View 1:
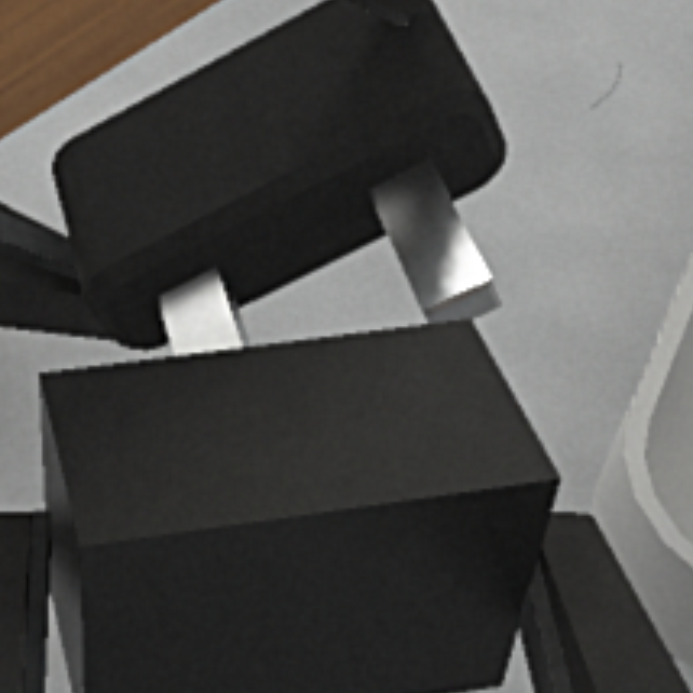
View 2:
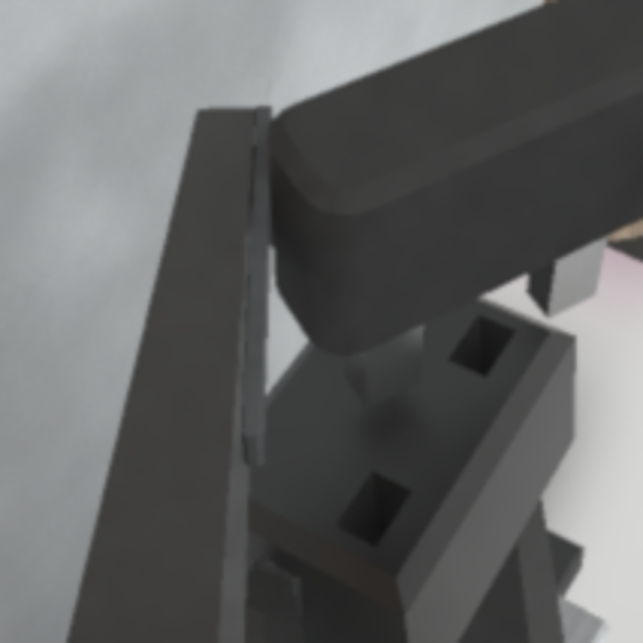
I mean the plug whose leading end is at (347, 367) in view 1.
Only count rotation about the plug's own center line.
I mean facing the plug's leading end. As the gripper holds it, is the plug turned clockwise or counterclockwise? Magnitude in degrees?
clockwise, 29°

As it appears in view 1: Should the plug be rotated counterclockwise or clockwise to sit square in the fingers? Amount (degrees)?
counterclockwise, 29°

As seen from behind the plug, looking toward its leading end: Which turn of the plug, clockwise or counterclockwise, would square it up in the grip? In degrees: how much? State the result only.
clockwise, 29°

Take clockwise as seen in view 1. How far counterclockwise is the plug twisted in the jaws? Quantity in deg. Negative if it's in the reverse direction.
-29
